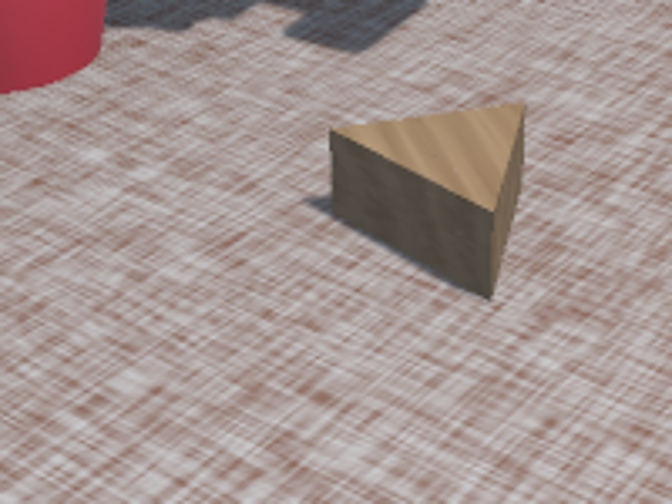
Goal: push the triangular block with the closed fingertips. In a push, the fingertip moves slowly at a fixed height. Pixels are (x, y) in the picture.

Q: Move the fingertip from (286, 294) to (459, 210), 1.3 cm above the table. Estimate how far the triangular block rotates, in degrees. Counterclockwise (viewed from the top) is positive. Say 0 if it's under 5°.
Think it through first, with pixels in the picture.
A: In the picture, it goes mostly right.
The center of mass is at (448, 188).
The push's line passes below the center of mass.
Pushing right, below the center of mass, turns it counterclockwise.
Answer: 18
